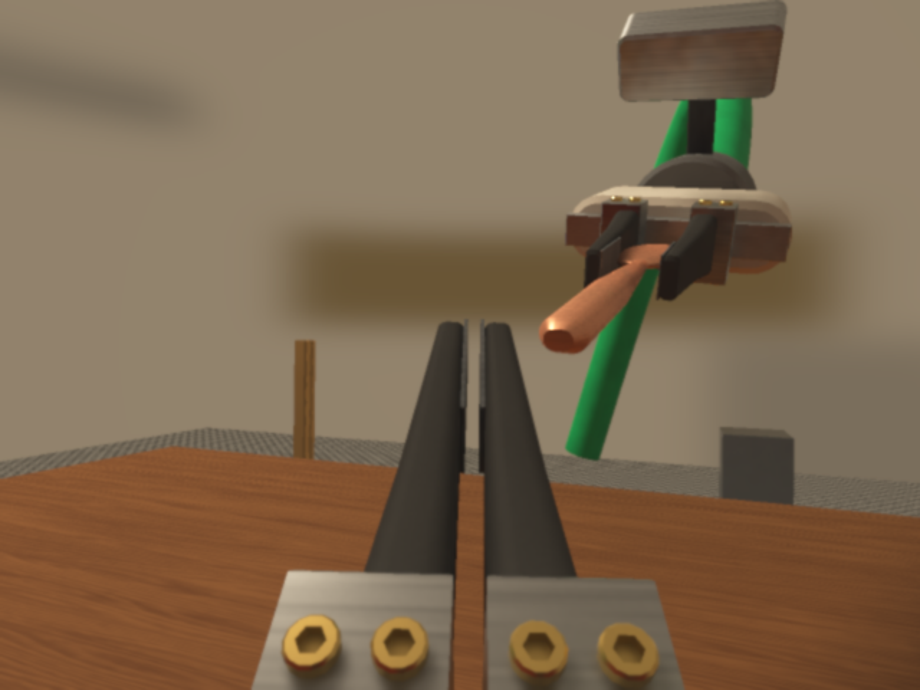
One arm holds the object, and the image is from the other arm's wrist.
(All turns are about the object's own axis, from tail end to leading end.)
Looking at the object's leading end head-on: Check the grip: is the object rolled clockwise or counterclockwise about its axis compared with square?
counterclockwise
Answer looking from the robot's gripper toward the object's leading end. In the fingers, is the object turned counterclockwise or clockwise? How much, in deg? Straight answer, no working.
clockwise, 3°
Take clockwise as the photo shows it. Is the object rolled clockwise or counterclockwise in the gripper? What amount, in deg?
counterclockwise, 3°
